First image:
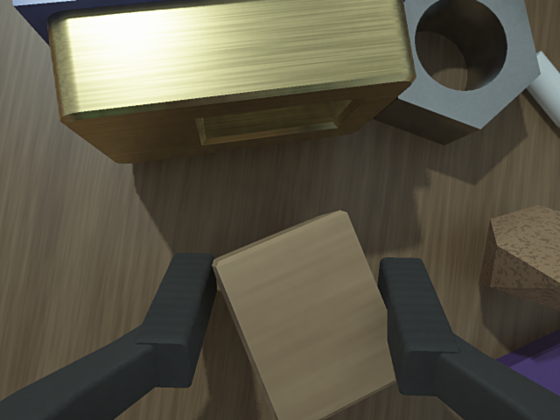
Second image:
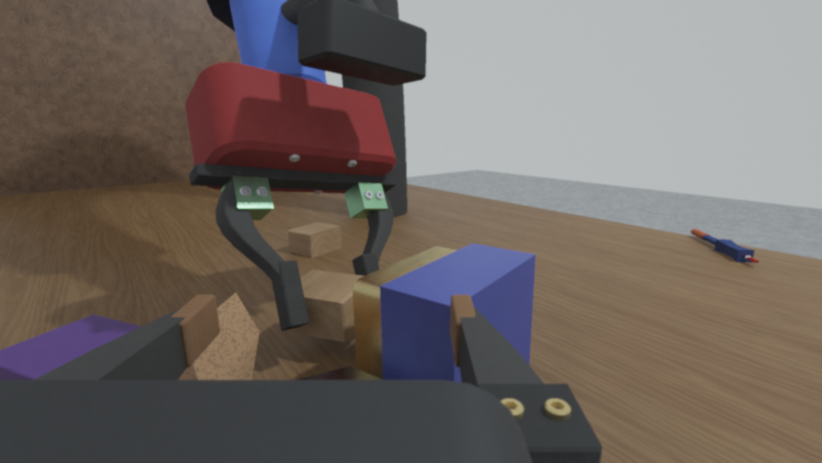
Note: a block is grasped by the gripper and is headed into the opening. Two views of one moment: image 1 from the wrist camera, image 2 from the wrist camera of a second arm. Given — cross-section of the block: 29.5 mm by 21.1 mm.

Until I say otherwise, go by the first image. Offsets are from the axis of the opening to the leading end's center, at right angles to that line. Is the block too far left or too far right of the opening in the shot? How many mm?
Left, 4.5 mm
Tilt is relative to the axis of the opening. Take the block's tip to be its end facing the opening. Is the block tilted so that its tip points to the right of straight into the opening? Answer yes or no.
no
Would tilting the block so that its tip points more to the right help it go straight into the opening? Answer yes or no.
yes
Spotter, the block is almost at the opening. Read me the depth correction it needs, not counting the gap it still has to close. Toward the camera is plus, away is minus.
+6.6 mm
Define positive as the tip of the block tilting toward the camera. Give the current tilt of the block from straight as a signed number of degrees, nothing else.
3
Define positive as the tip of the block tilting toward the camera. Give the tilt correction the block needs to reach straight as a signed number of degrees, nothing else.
-3
